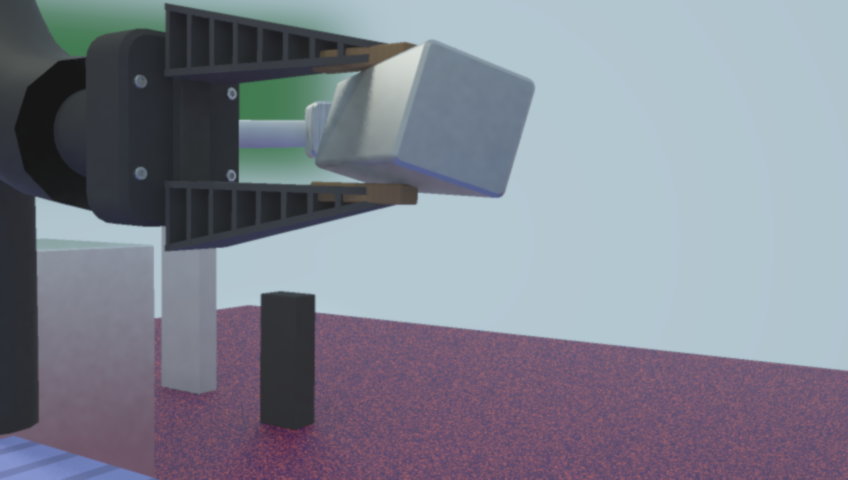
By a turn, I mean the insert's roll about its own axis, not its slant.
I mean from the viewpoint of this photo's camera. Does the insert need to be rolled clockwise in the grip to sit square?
no

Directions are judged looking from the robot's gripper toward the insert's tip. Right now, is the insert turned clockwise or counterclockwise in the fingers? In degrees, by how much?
counterclockwise, 16 degrees
